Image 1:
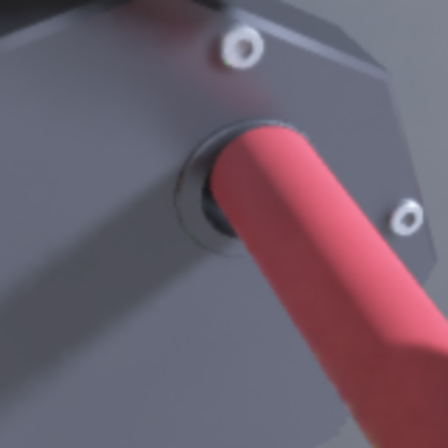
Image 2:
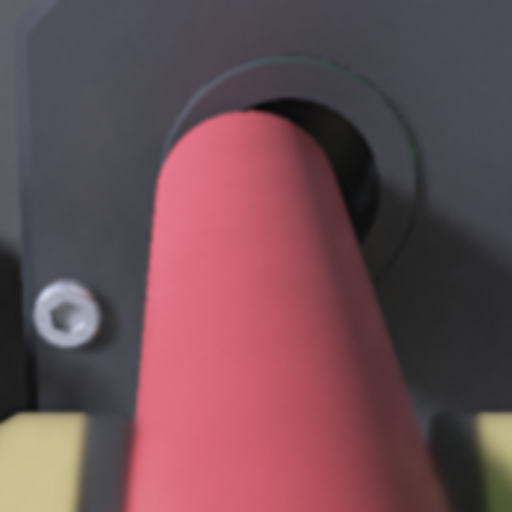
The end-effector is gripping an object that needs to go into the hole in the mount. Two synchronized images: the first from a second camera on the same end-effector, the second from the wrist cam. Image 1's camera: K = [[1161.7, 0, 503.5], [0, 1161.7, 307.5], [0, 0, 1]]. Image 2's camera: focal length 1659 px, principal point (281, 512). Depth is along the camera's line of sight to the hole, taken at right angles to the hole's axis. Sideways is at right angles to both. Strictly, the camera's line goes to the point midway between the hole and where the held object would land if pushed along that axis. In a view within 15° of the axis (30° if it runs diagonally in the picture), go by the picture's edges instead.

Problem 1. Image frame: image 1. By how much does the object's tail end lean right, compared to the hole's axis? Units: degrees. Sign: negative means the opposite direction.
-2

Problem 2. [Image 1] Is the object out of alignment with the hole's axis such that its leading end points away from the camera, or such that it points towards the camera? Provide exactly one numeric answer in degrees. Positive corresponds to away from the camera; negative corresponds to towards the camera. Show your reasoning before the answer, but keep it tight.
If it were straight, the object would be seen about 35° from end-on
It's seen about 36° from end-on
Its tail end leans 36 - 35 = 1° away from the camera, so its leading end points towards the camera
=> -1

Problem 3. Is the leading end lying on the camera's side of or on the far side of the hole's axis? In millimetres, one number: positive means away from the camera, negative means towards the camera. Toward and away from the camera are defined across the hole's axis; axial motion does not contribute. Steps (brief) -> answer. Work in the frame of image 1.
Image 1: leading end at (263, 174), hole at (253, 191)
Image 2: leading end at (247, 202), hole at (288, 190)
Let g be the gap along the axis, d the offset away from image 1's camera, and s the offset to the right in image 1
s ≈ 2.6 mm
In image 1 it looks -1.1 mm out along the axis: 0.58 g + 0.82 d - 0.01 s = -1.1
In image 2 it looks 0.9 mm out along the axis: 0.23 g - 0.81 d - 0.54 s = 0.9
Solving: g = 1.5 mm, d = -2.4 mm
=> -2.4

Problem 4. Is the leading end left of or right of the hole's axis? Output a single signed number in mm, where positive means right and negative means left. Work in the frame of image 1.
2.6
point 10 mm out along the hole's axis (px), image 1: (279, 225)
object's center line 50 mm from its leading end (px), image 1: (416, 392)
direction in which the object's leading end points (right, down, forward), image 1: [-0.48, -0.57, 0.66]
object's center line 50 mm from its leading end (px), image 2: (272, 414)
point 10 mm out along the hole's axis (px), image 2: (289, 220)
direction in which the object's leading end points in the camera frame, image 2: [-0.05, -0.41, 0.91]
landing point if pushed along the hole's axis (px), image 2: (247, 198)
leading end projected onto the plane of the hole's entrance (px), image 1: (259, 169)

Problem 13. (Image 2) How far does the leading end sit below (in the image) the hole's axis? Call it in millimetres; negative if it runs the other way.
0.7
